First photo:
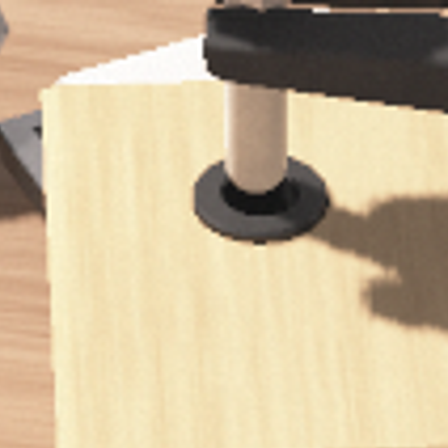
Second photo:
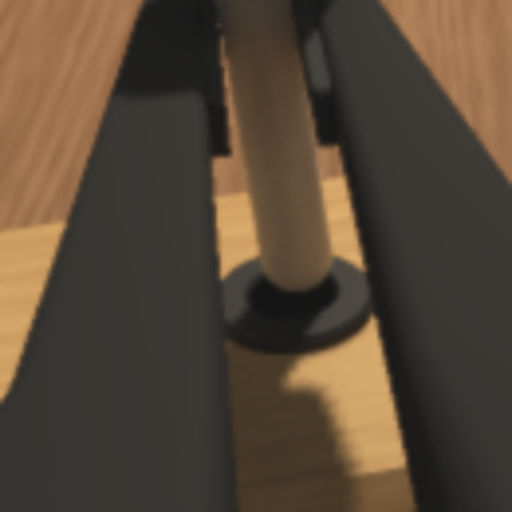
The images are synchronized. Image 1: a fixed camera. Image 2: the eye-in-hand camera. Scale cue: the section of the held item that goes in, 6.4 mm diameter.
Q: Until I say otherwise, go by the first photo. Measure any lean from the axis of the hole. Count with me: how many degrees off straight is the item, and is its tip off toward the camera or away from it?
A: 4 degrees, away from the camera.
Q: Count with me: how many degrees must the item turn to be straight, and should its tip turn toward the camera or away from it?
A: 4 degrees, toward the camera.
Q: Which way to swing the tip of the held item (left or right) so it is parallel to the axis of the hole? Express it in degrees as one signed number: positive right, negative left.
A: 1
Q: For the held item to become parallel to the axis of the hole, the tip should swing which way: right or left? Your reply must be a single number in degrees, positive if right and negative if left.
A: 1
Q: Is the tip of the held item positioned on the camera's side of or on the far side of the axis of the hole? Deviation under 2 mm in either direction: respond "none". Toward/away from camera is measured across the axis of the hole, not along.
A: none
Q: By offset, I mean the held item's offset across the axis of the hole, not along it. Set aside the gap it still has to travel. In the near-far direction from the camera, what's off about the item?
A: It's too far from the camera.
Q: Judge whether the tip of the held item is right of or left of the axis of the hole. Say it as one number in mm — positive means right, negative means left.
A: 0
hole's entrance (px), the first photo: [260, 191]
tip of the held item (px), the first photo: [256, 184]
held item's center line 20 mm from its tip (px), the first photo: [256, 31]
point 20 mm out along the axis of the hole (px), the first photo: [258, 29]
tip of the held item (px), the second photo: [301, 285]
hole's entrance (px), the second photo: [292, 291]
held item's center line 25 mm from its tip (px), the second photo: [253, 4]
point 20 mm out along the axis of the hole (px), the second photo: [270, 62]
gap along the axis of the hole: 0 mm
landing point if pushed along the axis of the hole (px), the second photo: [301, 287]
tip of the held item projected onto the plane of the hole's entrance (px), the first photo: [256, 185]
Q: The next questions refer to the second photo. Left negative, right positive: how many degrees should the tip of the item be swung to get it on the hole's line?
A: -4°
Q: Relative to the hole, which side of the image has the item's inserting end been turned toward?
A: Right
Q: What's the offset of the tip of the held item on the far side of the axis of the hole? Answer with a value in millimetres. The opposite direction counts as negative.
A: 0
